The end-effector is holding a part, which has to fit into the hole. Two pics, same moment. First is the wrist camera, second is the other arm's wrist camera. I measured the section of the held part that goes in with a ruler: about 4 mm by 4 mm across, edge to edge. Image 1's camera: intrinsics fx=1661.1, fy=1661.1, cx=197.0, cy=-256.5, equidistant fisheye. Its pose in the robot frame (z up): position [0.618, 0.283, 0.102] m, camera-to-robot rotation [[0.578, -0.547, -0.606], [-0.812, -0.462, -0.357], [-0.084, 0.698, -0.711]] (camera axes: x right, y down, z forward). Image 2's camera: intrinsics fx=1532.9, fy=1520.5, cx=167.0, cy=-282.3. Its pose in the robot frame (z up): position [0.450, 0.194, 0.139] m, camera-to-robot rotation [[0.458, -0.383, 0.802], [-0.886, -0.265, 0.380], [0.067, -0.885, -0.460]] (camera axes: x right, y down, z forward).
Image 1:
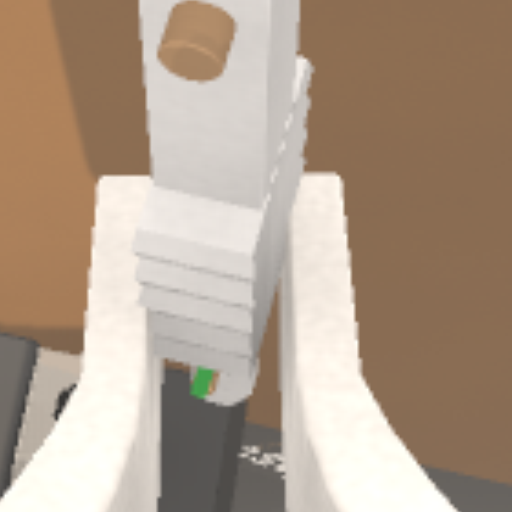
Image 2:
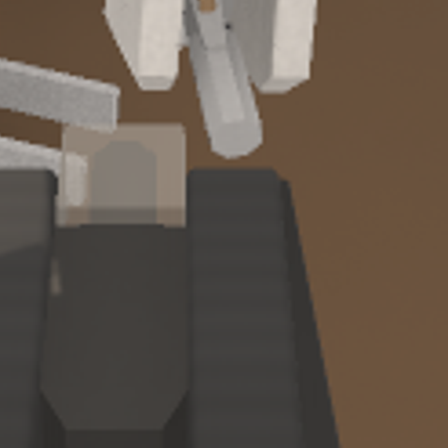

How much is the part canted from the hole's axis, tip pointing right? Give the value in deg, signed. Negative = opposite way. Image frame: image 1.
8
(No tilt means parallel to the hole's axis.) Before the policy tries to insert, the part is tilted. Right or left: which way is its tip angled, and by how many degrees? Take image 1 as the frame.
Right, 8 degrees
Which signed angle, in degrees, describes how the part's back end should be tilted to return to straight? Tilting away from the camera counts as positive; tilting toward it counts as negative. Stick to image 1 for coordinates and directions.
+5°
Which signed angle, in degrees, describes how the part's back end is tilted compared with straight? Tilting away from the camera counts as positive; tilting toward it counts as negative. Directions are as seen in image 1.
-5°
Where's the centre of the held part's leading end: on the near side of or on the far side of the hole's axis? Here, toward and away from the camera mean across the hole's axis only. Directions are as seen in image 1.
far side
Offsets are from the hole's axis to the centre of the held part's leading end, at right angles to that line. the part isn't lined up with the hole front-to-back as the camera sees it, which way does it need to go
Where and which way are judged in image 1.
forward, toward the camera
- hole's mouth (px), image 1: (89, 412)
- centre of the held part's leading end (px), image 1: (225, 377)
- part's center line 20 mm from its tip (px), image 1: (225, 250)
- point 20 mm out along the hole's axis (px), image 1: (119, 285)
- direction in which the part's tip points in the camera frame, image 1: [0.01, 0.68, 0.73]
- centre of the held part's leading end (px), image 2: (236, 138)
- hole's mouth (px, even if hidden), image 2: (125, 165)
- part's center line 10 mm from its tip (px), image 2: (213, 48)
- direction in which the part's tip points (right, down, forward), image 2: [0.15, 0.51, -0.85]
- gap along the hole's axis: 5.2 mm
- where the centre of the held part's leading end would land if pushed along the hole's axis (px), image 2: (239, 188)
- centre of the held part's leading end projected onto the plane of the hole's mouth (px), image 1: (213, 406)
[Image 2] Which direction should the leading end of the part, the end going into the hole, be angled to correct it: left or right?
left
